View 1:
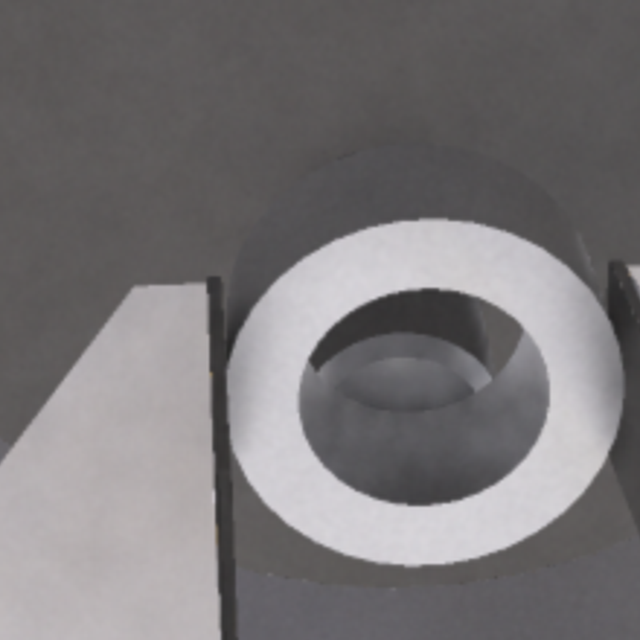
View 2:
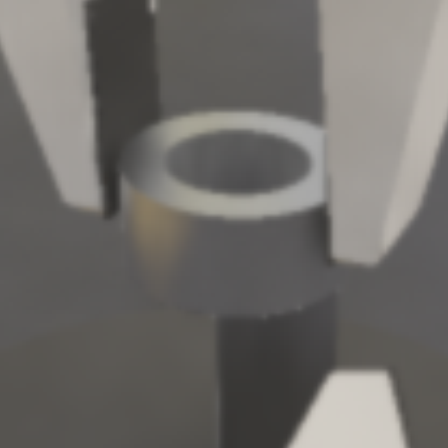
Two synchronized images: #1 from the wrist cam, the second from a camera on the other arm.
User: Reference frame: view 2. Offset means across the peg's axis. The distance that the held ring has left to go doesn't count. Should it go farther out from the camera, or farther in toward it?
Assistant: Farther out from the camera, 10.9 mm.
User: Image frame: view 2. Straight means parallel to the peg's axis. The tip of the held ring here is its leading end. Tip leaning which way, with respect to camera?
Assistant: Toward the camera.
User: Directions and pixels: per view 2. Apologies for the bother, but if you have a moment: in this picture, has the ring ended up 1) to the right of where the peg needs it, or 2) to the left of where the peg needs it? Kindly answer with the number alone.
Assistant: 2
